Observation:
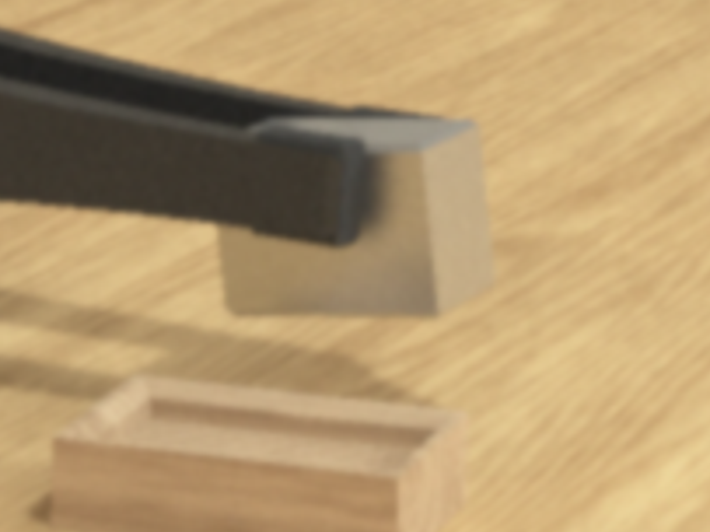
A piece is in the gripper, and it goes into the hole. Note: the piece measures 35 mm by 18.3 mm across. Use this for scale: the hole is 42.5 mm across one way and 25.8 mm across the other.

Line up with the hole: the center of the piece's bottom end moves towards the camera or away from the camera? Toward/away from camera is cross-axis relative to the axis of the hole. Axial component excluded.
Towards
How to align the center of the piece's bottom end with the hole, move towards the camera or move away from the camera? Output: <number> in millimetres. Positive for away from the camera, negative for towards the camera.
-40.8
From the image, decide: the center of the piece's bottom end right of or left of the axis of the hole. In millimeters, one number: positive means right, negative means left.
13.5
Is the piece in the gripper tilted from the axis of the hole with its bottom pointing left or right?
Right
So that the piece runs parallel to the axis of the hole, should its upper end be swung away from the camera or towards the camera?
Towards
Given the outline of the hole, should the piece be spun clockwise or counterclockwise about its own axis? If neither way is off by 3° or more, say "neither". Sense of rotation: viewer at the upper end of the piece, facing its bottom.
Counterclockwise
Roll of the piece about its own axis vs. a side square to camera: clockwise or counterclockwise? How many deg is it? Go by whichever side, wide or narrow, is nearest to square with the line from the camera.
Clockwise, 29°
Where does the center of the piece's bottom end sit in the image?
(361, 303)
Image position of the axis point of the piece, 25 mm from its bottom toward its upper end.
(343, 136)
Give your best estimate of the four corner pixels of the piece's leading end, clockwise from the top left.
(235, 315), (288, 288), (487, 291), (436, 319)
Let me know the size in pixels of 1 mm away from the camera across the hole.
2.1
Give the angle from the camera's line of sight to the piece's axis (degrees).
77°
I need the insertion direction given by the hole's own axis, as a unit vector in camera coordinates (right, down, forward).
[-0.02, 0.97, 0.24]
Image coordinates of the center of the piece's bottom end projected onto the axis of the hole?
(264, 379)
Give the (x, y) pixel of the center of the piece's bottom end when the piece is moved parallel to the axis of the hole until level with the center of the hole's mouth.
(359, 346)
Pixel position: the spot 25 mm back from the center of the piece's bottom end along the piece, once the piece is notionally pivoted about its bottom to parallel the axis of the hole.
(365, 136)
